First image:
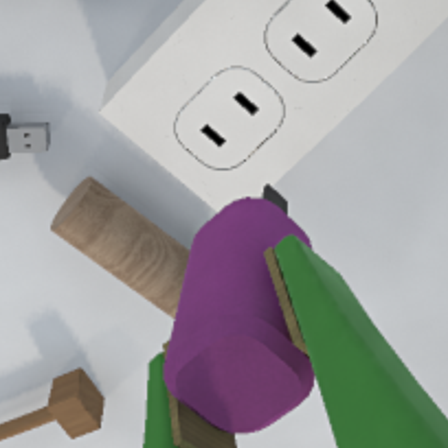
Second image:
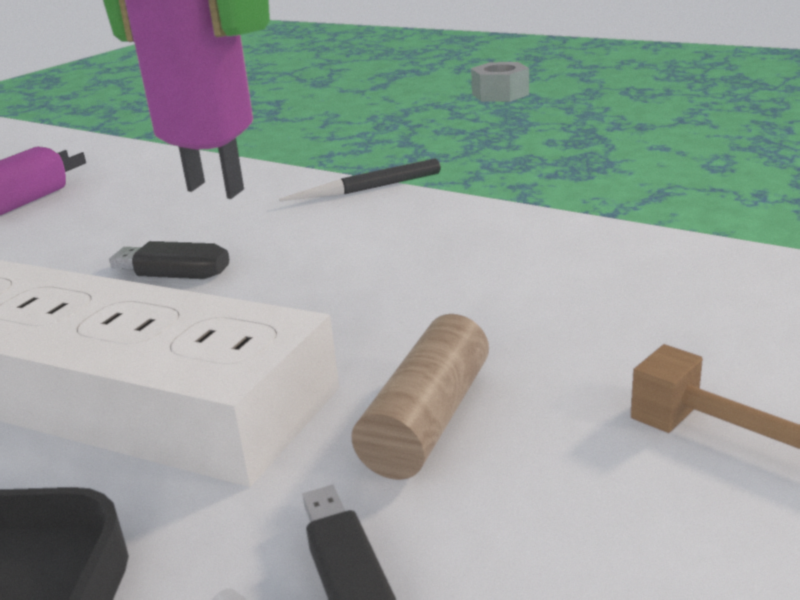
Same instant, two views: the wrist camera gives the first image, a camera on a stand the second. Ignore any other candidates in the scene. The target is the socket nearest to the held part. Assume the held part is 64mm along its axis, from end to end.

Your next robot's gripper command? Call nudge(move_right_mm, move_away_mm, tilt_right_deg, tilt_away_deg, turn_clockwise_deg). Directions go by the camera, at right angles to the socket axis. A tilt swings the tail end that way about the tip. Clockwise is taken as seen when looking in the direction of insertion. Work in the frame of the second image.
nudge(-5.5, -4.6, 0, 6, 0)
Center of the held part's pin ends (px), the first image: [255, 211]
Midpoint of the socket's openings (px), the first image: [229, 119]
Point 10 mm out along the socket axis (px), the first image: [231, 133]
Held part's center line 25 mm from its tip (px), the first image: [250, 266]
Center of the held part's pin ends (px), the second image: [216, 191]
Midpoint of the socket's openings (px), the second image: [223, 339]
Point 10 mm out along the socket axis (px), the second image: [217, 308]
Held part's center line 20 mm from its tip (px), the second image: [203, 121]
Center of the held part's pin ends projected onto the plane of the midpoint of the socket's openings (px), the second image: [241, 328]
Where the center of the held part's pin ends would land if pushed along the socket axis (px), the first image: [245, 139]
